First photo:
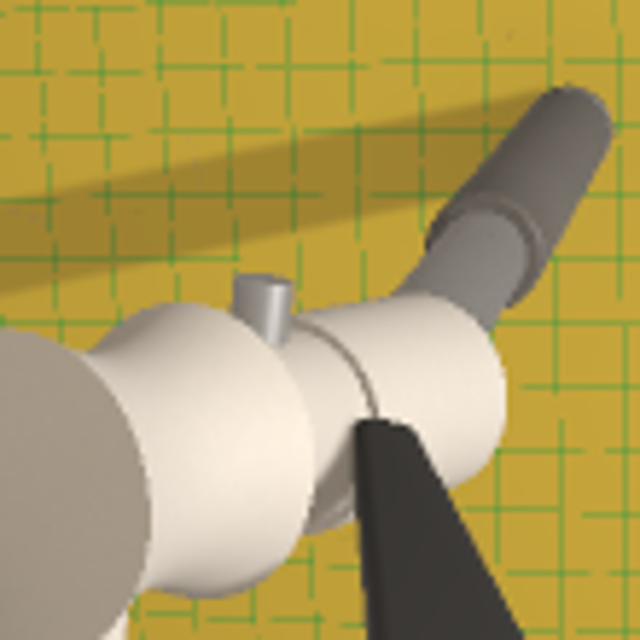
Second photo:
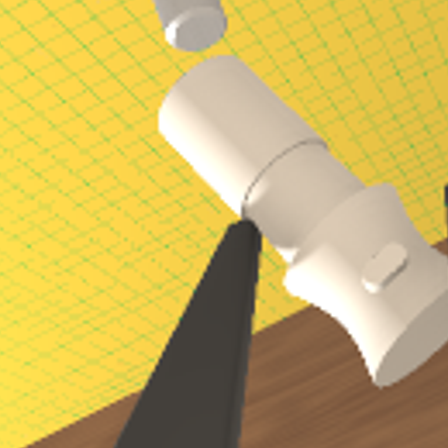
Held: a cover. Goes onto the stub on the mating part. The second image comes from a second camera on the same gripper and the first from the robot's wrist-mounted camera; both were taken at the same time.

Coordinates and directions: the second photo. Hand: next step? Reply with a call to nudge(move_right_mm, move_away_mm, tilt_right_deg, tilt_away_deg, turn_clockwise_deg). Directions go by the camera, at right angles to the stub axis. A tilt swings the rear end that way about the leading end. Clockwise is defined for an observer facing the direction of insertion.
nudge(3.2, -1.6, -21, -3, 0)
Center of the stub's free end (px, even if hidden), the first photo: [404, 367]
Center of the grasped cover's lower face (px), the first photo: [419, 392]
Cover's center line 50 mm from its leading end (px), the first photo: [61, 484]
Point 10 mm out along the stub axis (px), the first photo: [384, 396]
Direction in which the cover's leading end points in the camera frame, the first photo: [0.58, -0.12, 0.81]
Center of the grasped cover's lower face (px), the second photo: [201, 97]
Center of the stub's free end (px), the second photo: [198, 33]
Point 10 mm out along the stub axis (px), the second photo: [215, 77]
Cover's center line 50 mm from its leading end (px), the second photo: [409, 307]
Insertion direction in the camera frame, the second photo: [-0.36, -0.79, 0.49]
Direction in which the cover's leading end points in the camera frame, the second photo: [-0.67, -0.64, 0.38]
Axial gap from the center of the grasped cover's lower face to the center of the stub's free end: 0.0116 m
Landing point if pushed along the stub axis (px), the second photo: [182, 45]
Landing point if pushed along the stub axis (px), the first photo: [440, 359]
